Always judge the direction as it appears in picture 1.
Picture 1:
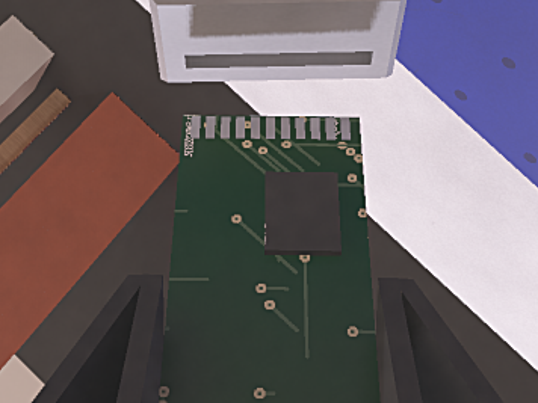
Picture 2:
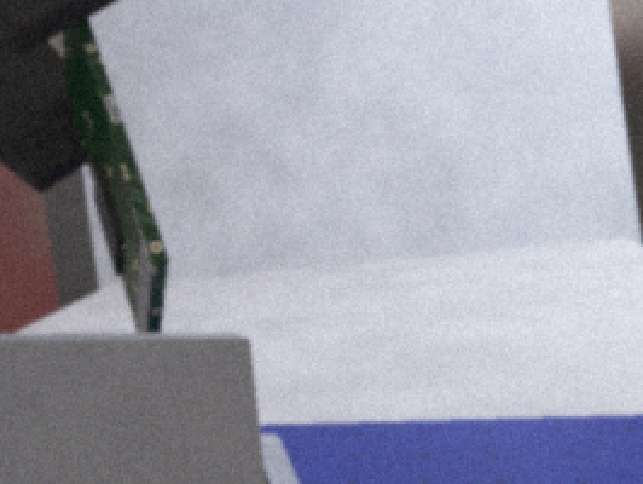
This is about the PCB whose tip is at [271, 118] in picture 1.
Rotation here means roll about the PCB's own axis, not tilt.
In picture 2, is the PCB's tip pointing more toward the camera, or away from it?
Toward
